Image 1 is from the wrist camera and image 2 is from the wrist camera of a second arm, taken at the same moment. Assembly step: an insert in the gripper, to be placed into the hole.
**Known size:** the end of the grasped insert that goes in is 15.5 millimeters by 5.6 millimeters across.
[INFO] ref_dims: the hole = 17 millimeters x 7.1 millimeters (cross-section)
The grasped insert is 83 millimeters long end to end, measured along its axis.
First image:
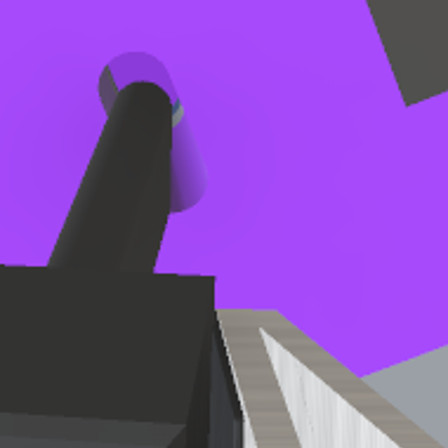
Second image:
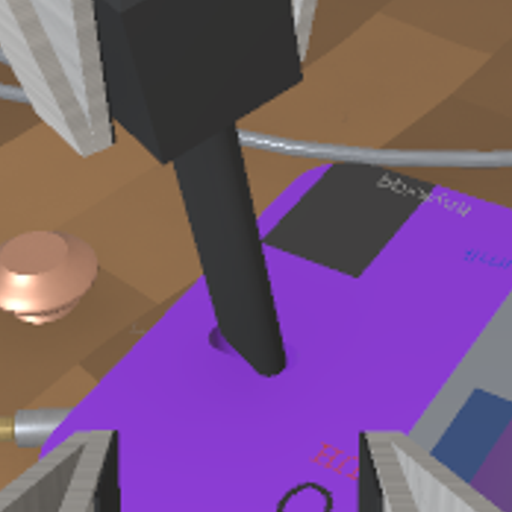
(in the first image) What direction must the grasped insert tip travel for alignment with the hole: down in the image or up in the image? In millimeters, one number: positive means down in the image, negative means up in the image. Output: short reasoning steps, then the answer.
Tip at [142, 157], hole at [153, 133]
Gap along the axis ≈ 2.4 mm
Pushed straight in, it lands at [141, 150]
Its miss has a component of 17.8 px down in the image
Scale that way ≈ 9.92 px/mm
Offset = 17.8 / 9.92 = 1.8 mm
Answer: -1.8
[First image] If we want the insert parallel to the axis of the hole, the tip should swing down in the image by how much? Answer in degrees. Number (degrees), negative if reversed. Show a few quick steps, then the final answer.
Tip at [142, 157]
50 mm back along its center line: [72, 364]
If it were straight, that would be at [177, 332]
The difference has a component of 36.1 px down in the image
At about 12.79 px/mm, that's 36.1 / 12.79 = 2.8 mm
Its tail end leans asin(2.8 / 50) = 3° that way, so its tip points up in the image
Answer: 3
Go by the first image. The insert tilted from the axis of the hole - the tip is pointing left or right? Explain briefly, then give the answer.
Tip at [142, 157]
50 mm back along its center line: [72, 364]
If it were straight, that would be at [177, 332]
The difference has a component of 103.8 px left
At about 13.59 px/mm, that's 103.8 / 13.59 = 7.6 mm
Its tail end leans asin(7.6 / 50) = 9° that way, so its tip points right
Answer: Right
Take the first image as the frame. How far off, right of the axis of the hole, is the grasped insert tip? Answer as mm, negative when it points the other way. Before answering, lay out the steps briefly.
Tip at [142, 157], hole at [153, 133]
Gap along the axis ≈ 2.4 mm
Pushed straight in, it lands at [141, 150]
Its miss has a component of 11.7 px left
Scale that way ≈ 10.25 px/mm
Offset = 11.7 / 10.25 = 1.1 mm
Answer: -1.1
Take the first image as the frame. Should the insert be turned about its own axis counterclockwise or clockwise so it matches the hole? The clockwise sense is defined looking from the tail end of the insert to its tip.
Counterclockwise
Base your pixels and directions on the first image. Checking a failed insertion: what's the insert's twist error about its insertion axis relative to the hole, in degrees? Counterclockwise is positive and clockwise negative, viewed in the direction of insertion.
-22°
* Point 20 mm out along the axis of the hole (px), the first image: [166, 188]
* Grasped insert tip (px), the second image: [253, 346]
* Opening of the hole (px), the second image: [253, 347]
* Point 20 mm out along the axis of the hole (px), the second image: [246, 258]
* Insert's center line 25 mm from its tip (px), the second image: [228, 248]
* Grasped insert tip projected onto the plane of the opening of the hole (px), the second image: [253, 356]
